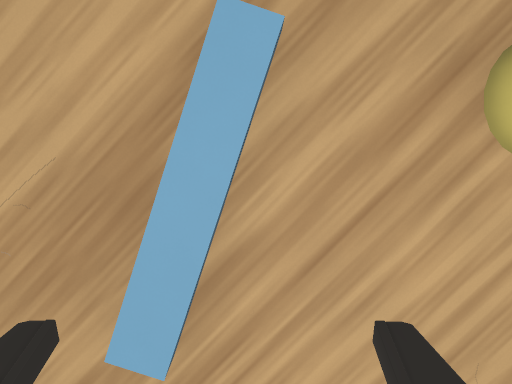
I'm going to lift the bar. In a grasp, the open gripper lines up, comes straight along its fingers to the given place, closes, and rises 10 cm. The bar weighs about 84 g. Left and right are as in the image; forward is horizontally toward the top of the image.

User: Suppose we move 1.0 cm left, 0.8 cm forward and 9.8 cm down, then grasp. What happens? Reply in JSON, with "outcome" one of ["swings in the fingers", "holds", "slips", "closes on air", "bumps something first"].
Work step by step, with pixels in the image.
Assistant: Open fingertips: (135, 219) and (295, 219)
Their height above the table: 0.7 cm
Way in: clear.
The fingers overlap it by 1.7 cm from their tips.
Width at the pads: 2.8 cm
Once gripped, the pads press on it about 10° from head-on.
Weight: about 84 g
Center of mass: (194, 193)
The pads can hold that.
Answer: {"outcome": "holds"}
